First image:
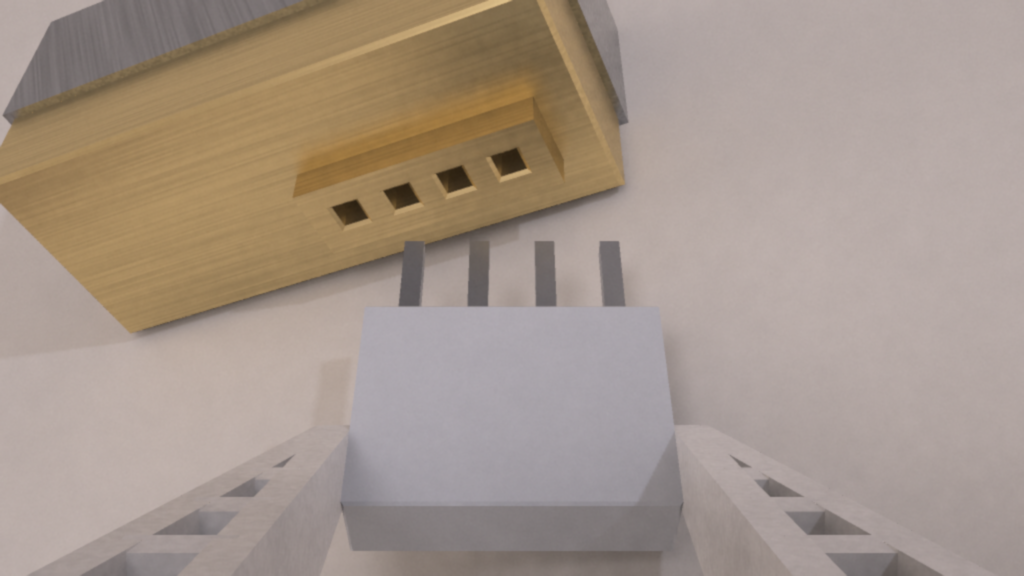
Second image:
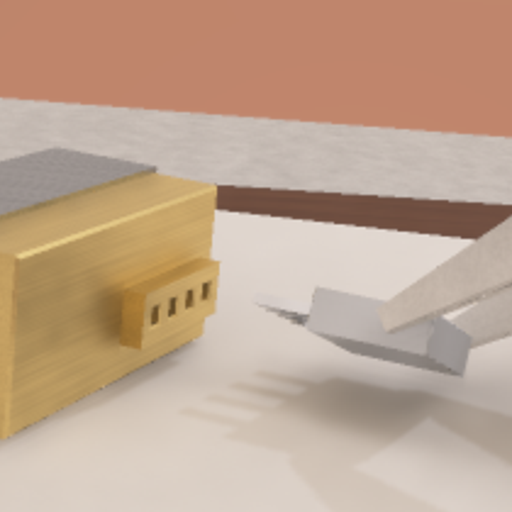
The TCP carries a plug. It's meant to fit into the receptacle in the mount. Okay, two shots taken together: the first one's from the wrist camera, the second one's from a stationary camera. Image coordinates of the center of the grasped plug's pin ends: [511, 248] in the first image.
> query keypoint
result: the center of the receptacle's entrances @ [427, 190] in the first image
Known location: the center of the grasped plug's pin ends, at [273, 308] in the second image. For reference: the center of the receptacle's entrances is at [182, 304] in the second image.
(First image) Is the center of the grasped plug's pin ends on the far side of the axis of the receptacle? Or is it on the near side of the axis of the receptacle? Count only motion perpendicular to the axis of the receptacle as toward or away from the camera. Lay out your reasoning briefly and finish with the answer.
The first image: tip at [511, 248], receptacle at [427, 190]
The second image: tip at [273, 308], receptacle at [182, 304]
Let g be the gap along the axis, d the offset away from the first image's camera, and s the offset to the right in the first image
s ≈ 11.2 mm
In the first image it looks 6.2 mm out along the axis: 0.66 g + 0.75 d - 0.04 s = 6.2
In the second image it looks 19.2 mm out along the axis: 0.92 g - 0.06 d + 0.39 s = 19.2
Solving: g = 15.8 mm, d = -5.0 mm
Answer: Near side

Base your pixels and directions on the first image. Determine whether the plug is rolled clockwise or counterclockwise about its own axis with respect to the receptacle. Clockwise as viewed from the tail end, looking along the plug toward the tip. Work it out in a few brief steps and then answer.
Across its tip, its midline runs from [405, 248] to [618, 248]
Matched to the receptacle, that would run from [415, 276] to [613, 218]
So it's rolled about 22° clockwise
Answer: Clockwise
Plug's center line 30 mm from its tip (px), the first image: [511, 447]
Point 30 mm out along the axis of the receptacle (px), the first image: [414, 359]
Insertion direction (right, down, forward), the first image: [0.00, -0.72, 0.69]
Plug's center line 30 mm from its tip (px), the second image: [405, 336]
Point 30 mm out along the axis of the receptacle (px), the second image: [314, 332]
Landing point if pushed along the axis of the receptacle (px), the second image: [206, 293]
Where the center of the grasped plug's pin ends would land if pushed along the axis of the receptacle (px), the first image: [511, 166]

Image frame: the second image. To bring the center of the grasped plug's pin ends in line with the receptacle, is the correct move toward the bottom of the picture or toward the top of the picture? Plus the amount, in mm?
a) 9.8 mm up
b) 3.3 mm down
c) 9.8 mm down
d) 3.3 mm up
b

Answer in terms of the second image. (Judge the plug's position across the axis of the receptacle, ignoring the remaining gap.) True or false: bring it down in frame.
True
